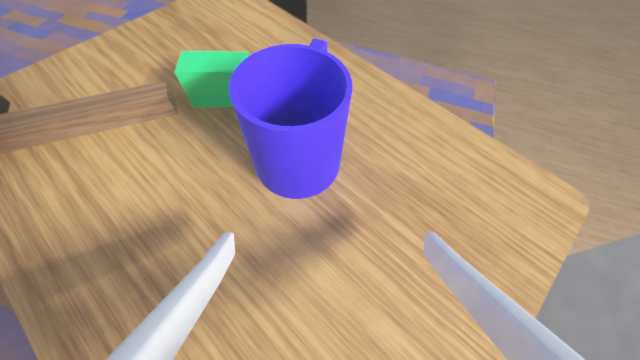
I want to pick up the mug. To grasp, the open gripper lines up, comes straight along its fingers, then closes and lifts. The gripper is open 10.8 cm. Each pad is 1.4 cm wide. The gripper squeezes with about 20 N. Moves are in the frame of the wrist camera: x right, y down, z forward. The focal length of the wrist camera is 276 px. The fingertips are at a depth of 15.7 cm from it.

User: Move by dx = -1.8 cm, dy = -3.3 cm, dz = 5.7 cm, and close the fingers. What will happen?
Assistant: It slips out as the fingers close.
